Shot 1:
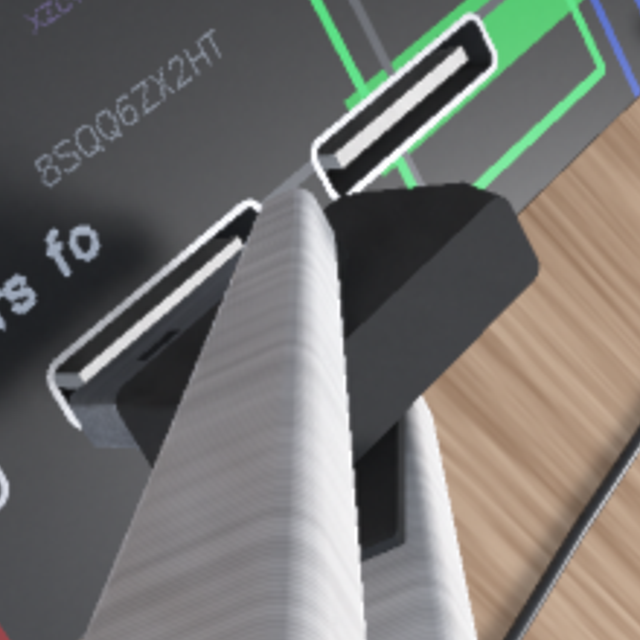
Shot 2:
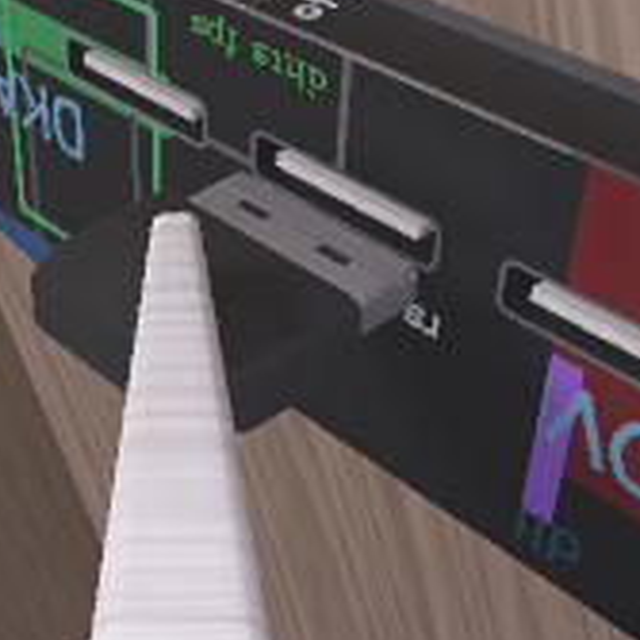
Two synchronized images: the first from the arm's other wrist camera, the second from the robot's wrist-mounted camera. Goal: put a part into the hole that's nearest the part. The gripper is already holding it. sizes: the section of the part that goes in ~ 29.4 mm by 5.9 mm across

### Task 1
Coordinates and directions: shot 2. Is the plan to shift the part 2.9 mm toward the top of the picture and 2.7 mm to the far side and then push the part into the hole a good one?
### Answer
Yes. It's already straight, so go ahead.
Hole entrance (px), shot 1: [170, 309]
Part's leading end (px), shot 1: [186, 331]
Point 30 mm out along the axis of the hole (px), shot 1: [369, 303]
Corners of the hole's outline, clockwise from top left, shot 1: [48, 373], [252, 201], [280, 252], [81, 427]
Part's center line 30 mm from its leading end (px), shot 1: [397, 327]
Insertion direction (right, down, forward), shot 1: [-0.69, 0.06, 0.72]
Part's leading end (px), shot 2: [322, 234]
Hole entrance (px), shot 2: [340, 197]
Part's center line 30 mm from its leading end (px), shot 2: [133, 341]
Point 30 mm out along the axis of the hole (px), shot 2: [158, 298]
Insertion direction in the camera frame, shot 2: [0.82, -0.44, 0.38]
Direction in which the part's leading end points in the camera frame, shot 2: [0.82, -0.44, 0.38]
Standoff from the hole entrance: 7.2 mm
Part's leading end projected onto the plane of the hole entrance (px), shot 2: [364, 211]
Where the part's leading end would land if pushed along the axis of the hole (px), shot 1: [142, 332]
